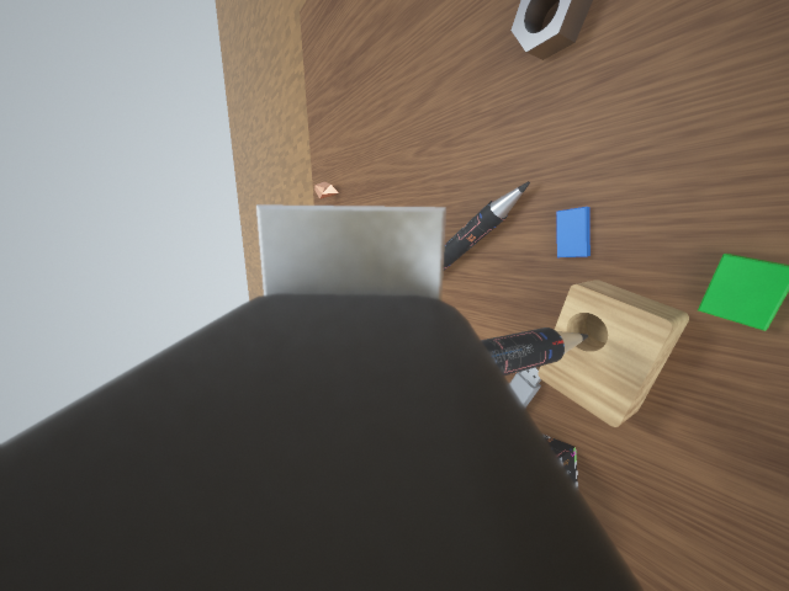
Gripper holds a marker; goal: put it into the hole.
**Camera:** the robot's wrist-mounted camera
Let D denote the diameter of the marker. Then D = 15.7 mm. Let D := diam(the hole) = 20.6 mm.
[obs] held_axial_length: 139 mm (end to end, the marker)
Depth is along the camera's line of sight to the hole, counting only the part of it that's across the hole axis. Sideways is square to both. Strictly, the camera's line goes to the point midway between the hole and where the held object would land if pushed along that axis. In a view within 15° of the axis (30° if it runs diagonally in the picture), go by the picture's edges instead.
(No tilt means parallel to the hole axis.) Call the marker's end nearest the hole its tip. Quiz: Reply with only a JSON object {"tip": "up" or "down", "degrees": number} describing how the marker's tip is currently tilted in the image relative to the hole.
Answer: {"tip": "down", "degrees": 5}
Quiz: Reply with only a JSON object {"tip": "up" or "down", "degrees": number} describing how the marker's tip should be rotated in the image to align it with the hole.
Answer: {"tip": "up", "degrees": 5}
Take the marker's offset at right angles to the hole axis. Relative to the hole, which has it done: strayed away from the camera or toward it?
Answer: toward
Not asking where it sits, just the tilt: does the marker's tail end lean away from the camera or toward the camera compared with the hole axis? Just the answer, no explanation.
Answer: away
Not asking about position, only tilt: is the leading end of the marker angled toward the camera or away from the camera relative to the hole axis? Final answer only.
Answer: toward
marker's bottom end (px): [586, 336]
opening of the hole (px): [586, 332]
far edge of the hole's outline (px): [569, 338]
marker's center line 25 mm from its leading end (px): [551, 344]
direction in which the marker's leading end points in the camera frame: [0.89, -0.09, 0.44]
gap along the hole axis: 10.9 mm
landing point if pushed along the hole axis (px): [597, 331]
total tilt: 8°
